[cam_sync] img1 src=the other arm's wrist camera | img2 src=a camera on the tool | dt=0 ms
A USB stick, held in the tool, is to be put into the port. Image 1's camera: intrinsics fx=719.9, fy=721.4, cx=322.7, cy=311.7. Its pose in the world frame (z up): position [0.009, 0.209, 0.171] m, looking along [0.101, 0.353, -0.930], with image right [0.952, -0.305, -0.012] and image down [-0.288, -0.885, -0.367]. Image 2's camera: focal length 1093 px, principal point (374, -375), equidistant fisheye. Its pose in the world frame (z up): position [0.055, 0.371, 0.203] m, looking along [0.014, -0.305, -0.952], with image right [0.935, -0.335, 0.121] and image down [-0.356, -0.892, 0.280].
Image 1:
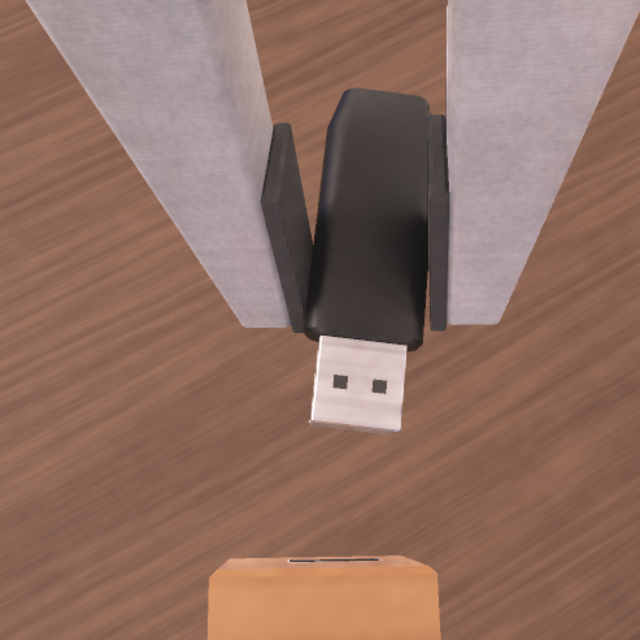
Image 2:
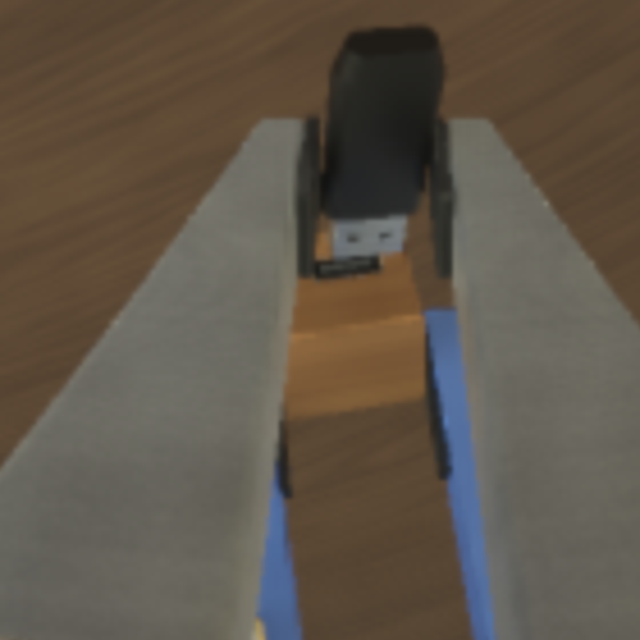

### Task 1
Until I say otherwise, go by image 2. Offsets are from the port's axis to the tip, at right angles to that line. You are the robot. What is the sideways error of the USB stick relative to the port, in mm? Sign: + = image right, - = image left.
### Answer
+3.3 mm
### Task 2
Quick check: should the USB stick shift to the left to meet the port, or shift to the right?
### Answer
It should shift to the left.
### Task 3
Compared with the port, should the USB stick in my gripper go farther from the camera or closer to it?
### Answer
It should go farther from the camera.
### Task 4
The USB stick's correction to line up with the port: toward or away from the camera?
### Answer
Away
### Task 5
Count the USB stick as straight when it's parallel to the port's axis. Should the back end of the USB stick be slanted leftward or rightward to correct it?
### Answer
It should be slanted leftward.
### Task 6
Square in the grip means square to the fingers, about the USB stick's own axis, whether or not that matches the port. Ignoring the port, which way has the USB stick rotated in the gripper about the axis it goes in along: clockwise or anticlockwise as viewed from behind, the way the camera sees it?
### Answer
anticlockwise
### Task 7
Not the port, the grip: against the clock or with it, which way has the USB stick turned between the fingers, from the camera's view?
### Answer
against
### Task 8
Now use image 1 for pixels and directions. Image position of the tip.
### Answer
(354, 428)
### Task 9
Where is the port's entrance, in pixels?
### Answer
(334, 560)
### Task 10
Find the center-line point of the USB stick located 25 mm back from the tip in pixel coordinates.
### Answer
(370, 254)
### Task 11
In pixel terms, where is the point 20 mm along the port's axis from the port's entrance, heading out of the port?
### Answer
(331, 415)
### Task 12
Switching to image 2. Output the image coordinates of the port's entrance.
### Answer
(346, 266)
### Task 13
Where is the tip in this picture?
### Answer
(364, 246)
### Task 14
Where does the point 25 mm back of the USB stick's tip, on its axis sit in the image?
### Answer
(377, 154)
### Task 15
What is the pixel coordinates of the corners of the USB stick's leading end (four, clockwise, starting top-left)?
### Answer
(326, 239), (395, 232), (401, 252), (331, 259)
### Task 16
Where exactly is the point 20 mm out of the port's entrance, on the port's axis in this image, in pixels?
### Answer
(340, 204)
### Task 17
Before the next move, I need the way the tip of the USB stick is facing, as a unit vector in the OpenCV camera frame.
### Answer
[-0.09, 0.93, 0.36]
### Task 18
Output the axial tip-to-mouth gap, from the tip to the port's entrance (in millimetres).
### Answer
17.2 mm
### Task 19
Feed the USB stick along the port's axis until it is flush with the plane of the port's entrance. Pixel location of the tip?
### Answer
(368, 297)
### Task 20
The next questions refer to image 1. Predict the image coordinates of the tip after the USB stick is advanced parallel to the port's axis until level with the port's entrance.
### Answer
(357, 563)
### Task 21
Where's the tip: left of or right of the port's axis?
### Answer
Right
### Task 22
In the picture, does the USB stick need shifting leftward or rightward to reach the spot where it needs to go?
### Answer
It needs shifting leftward.
